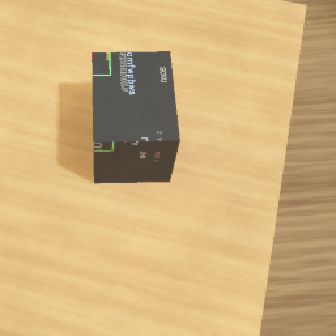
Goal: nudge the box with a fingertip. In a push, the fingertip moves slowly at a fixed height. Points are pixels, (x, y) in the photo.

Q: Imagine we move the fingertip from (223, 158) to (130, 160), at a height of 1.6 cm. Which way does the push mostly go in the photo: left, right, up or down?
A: left

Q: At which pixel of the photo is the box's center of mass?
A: (131, 118)

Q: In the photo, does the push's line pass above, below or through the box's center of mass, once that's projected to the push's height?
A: Below it

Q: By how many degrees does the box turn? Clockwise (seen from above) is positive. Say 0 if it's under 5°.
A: 38
